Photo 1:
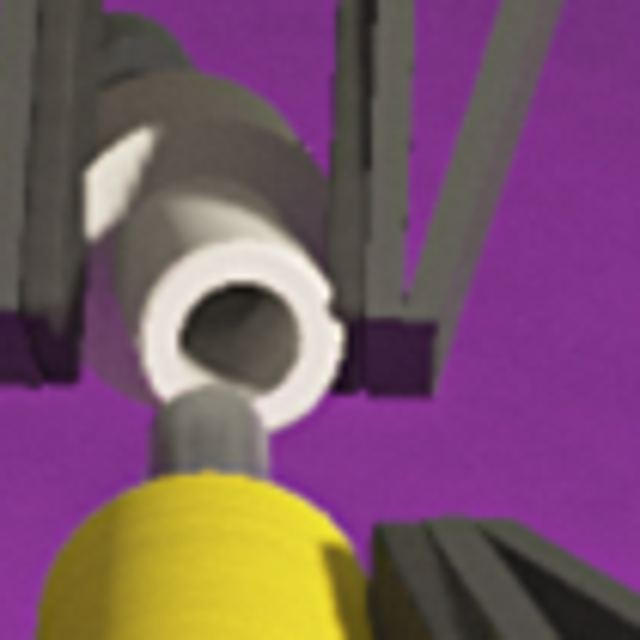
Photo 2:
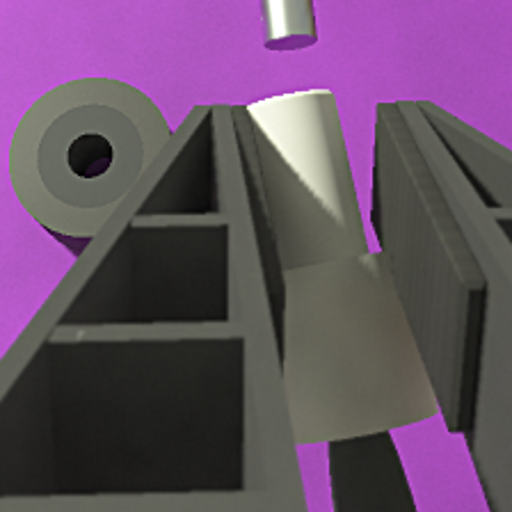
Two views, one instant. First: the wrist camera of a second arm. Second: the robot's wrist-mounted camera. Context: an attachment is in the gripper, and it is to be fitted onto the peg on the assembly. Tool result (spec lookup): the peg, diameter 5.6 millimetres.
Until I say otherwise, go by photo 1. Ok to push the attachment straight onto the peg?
No. Tilt the attachment's back end 6 deg to the right and 4 deg nearer to the camera, pivoting on its leading end. Shift the attachment 1.5 mm to the left and 2.6 mm further from the camera. Then push it straight on.
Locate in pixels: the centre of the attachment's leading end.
(239, 341)
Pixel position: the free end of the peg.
(207, 442)
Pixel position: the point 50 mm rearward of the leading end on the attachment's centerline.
(146, 154)
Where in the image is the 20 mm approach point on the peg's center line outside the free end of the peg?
(208, 312)
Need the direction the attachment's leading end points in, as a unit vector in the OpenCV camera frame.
[-0.01, 0.30, -0.95]
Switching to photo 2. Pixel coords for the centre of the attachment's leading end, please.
(286, 101)
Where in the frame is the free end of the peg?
(290, 42)
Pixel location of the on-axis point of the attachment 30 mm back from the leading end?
(350, 401)
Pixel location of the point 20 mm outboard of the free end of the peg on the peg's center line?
(312, 232)
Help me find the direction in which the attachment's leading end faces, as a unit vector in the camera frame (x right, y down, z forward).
[-0.19, -0.97, 0.15]
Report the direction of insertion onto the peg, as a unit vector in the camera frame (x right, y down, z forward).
[-0.09, -0.97, 0.23]
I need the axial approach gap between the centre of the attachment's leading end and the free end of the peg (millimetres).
6.9 mm
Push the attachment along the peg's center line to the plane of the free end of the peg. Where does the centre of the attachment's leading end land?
(279, 36)
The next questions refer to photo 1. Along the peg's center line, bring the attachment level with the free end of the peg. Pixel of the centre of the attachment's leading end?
(240, 388)
